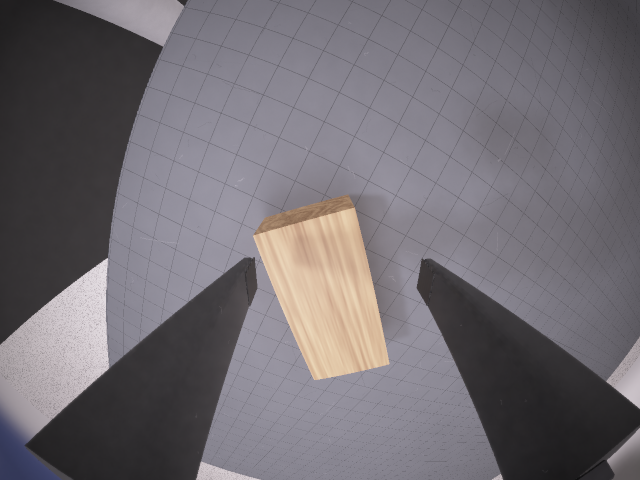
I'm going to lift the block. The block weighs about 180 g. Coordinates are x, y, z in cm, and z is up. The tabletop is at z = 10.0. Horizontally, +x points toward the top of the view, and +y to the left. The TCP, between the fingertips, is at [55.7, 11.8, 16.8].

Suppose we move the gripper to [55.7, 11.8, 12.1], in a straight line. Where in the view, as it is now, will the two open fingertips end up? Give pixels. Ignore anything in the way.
[271, 239] and [396, 240]

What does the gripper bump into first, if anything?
The block

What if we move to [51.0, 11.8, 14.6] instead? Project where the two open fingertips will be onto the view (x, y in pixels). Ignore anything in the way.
[271, 321] and [396, 321]

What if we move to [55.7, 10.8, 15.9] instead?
[279, 265] and [431, 265]

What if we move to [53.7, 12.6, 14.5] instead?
[255, 284] and [390, 285]

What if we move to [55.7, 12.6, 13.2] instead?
[257, 245] and [389, 246]
